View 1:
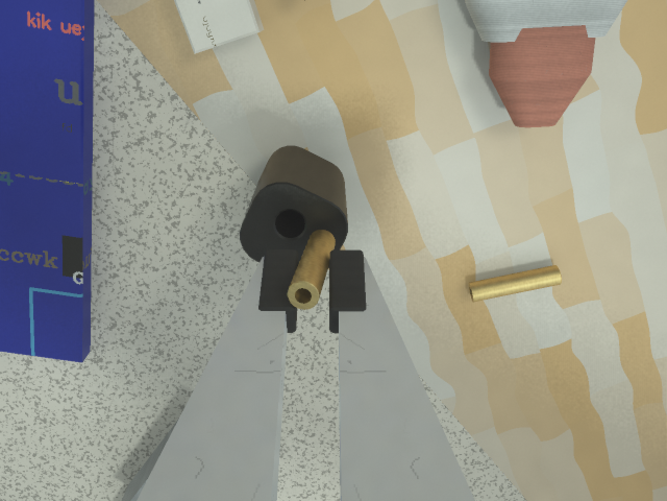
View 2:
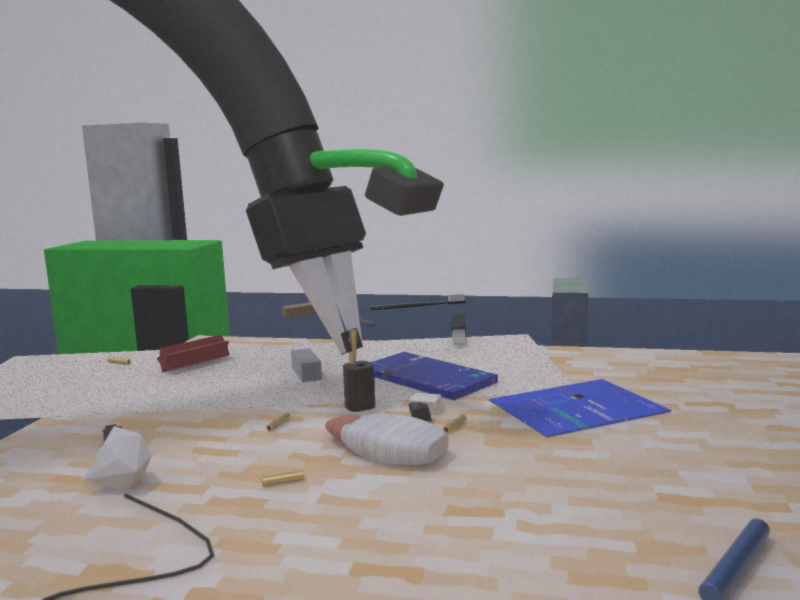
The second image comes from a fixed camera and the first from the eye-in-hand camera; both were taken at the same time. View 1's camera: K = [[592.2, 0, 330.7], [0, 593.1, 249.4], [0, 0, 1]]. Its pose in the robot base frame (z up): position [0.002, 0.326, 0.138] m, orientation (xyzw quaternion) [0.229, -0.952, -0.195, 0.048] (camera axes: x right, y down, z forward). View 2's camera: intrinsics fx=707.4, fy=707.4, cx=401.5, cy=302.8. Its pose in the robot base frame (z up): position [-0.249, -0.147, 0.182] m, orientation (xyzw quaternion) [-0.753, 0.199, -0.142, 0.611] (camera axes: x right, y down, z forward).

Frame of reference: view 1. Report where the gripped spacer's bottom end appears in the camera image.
[322, 241]
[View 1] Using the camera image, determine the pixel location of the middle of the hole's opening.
[290, 224]
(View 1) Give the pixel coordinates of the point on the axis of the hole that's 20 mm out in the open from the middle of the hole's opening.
[284, 258]
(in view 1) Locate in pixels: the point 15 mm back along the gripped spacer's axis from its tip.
[312, 268]
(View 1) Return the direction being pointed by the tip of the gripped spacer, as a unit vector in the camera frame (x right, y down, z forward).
[0.12, -0.39, 0.91]
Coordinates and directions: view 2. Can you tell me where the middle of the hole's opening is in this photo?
[360, 365]
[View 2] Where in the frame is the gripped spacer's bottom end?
[352, 362]
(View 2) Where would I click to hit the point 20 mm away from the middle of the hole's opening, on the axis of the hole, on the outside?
[359, 342]
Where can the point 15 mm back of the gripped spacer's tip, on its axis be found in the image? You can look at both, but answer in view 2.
[352, 344]
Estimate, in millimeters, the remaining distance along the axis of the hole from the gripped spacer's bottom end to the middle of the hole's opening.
3.9 mm
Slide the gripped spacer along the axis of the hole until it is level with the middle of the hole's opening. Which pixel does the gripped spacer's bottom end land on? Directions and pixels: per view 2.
[352, 367]
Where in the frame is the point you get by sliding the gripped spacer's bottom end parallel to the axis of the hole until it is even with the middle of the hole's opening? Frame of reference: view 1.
[322, 235]
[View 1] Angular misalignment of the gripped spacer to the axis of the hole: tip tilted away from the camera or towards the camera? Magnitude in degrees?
1 degree towards
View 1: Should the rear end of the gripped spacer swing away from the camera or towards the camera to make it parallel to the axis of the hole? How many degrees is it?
1 degree towards
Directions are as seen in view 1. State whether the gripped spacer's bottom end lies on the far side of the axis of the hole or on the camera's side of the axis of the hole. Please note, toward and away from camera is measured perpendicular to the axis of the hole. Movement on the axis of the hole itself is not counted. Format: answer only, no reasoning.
far side
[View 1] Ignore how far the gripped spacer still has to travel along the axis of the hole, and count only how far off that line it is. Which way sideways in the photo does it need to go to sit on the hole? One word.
left
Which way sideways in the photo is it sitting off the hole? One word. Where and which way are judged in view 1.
right
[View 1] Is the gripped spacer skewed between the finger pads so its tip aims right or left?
right
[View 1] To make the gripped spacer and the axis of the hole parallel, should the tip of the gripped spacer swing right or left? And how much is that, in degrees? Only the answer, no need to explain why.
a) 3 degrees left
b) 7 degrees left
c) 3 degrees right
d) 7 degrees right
b
